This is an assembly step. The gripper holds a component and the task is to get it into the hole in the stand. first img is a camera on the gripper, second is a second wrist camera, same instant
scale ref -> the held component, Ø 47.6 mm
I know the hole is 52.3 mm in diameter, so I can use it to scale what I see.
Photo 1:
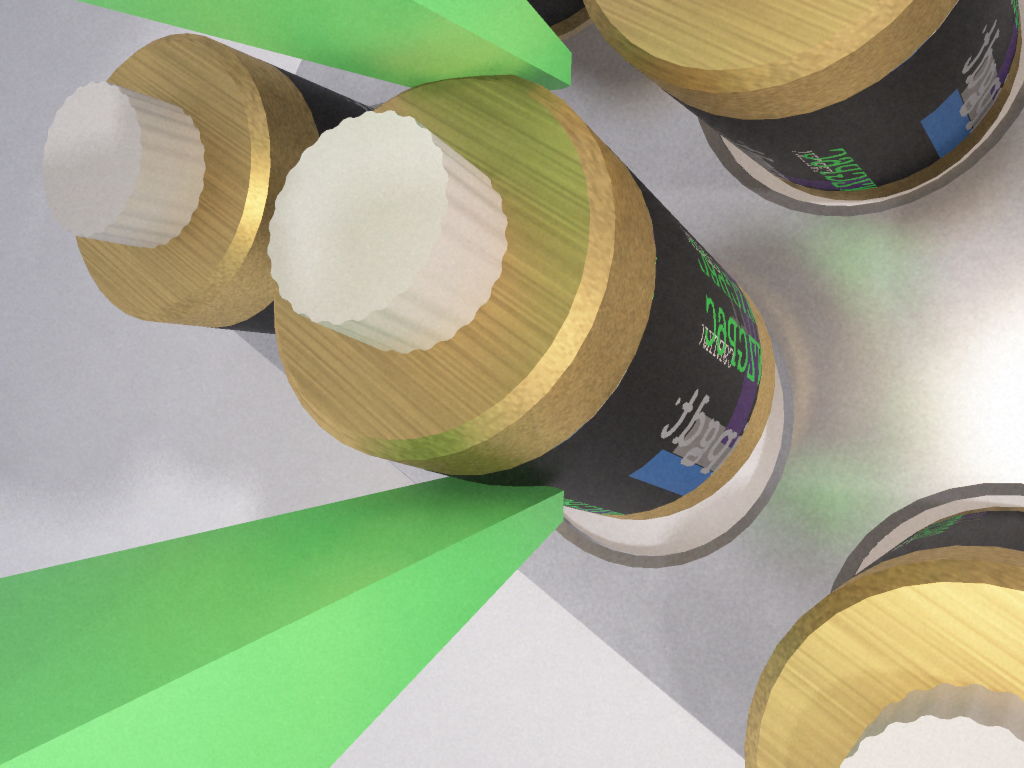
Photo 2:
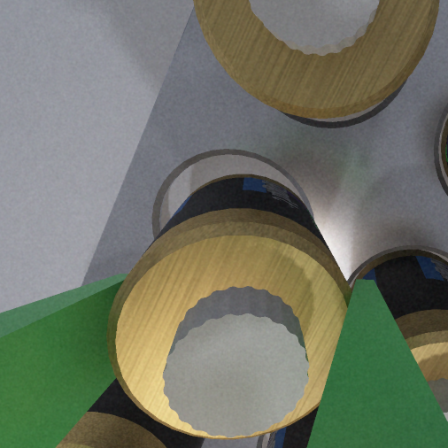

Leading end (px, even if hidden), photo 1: [642, 385]
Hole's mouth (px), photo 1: [638, 412]
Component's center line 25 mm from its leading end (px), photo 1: [582, 349]
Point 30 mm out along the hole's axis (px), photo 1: [562, 412]
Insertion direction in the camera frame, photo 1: [0.51, 0.03, 0.86]
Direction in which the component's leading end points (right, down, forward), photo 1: [0.49, 0.22, 0.84]
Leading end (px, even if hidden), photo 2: [246, 242]
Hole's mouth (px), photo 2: [234, 230]
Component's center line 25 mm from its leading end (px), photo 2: [245, 267]
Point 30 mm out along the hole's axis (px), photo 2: [209, 258]
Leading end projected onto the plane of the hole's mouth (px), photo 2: [250, 238]
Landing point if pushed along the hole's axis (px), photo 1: [654, 386]

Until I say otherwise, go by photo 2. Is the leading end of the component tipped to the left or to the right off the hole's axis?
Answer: Left

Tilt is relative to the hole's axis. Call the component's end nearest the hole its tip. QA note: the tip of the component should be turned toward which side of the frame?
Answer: Right

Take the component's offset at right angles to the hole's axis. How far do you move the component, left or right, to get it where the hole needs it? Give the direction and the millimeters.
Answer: 5 mm left

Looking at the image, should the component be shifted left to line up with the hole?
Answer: Yes

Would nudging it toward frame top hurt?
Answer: No

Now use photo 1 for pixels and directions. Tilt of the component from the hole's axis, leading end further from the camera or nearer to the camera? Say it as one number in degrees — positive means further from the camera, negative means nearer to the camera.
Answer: 0.2
